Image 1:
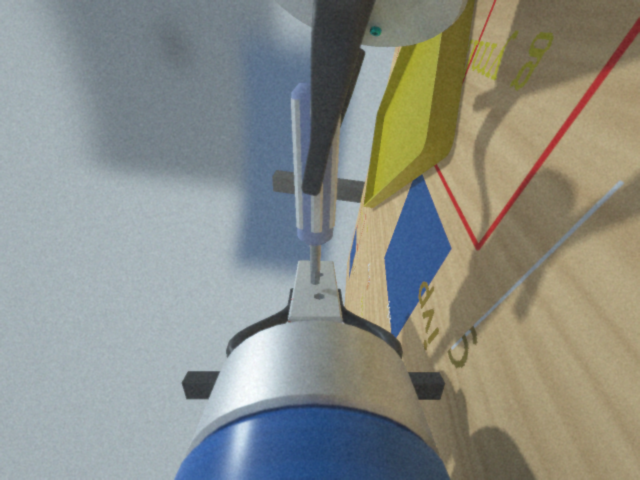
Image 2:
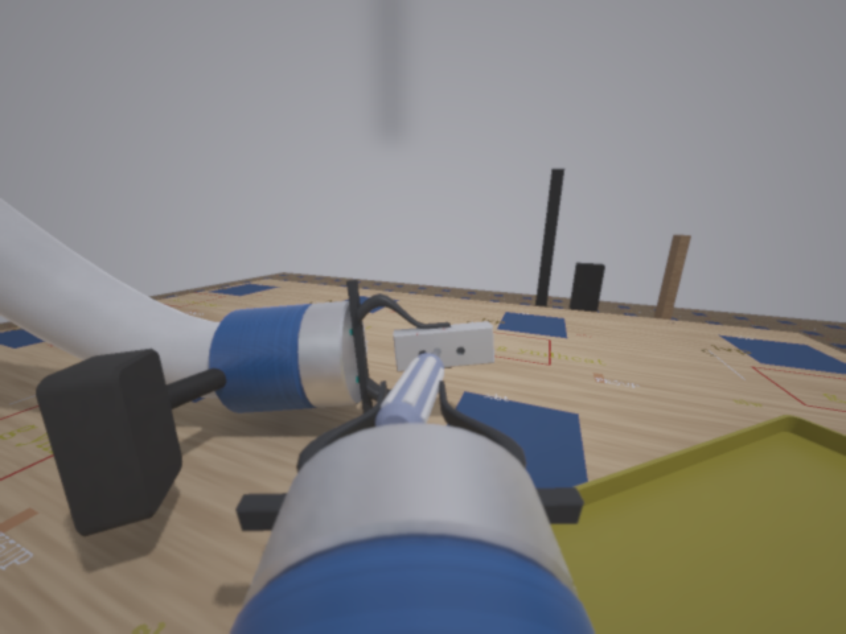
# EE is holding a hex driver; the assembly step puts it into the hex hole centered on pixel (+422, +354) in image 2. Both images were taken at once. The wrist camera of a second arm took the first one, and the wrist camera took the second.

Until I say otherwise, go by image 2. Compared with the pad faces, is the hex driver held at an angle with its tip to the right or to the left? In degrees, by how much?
right, 13°
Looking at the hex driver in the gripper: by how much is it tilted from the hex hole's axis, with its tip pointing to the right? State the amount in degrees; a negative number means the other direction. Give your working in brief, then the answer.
Tip at [437, 351]
50 mm back along its center line: [422, 380]
If it were straight, that would be at [444, 379]
The difference has a component of 22.1 px to the left
At about 1.94 px/mm, that's 22.1 / 1.94 = 11.4 mm
Its back end leans asin(11.4 / 50) = 13° that way, so its tip points to the right
=> 13
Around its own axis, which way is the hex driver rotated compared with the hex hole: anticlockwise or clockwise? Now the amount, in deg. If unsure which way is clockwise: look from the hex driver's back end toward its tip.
Hard to tell from this view: probably between 9° clockwise and 27° anticlockwise. A closer look or another angle would help.
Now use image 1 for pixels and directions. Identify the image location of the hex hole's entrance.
[319, 296]
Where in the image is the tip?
[315, 282]
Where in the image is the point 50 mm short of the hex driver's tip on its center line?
[315, 204]
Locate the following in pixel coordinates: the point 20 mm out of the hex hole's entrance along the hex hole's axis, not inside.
[319, 263]
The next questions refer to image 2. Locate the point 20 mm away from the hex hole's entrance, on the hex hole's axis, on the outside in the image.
[423, 364]
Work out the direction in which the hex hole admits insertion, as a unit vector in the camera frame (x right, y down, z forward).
[-0.03, -0.19, 0.98]
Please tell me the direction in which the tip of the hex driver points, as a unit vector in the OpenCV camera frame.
[0.20, -0.19, 0.96]
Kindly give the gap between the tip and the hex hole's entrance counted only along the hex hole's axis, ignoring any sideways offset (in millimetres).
3.3 mm
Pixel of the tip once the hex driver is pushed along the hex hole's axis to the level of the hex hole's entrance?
[437, 349]
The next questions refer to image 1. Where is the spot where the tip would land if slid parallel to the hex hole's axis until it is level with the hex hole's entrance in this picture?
[315, 287]
